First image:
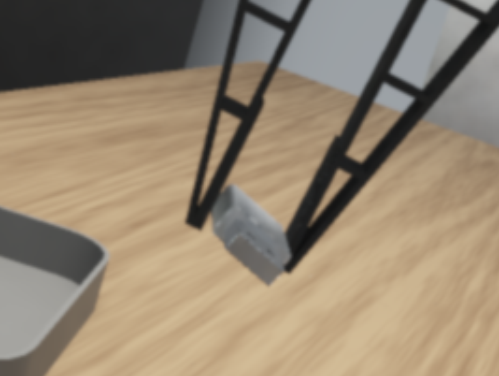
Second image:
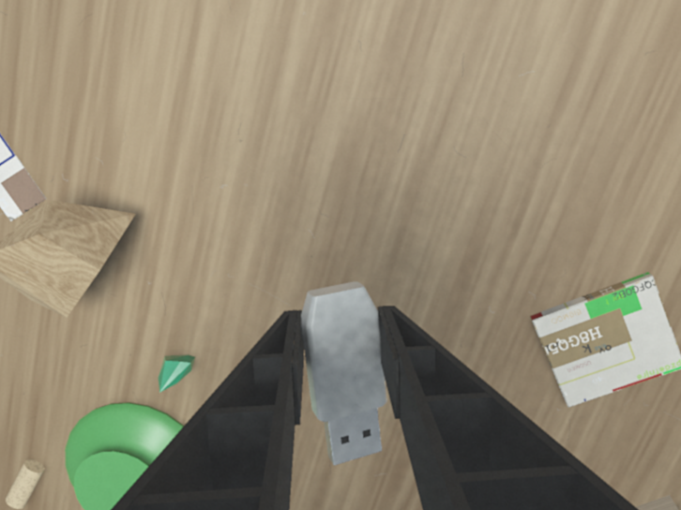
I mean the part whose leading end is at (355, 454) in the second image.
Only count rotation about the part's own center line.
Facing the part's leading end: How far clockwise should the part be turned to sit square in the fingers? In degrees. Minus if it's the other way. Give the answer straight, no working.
-16
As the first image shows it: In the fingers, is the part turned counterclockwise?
no
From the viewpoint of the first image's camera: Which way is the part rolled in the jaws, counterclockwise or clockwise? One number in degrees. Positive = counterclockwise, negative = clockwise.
-16
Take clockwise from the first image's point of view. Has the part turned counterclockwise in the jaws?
no
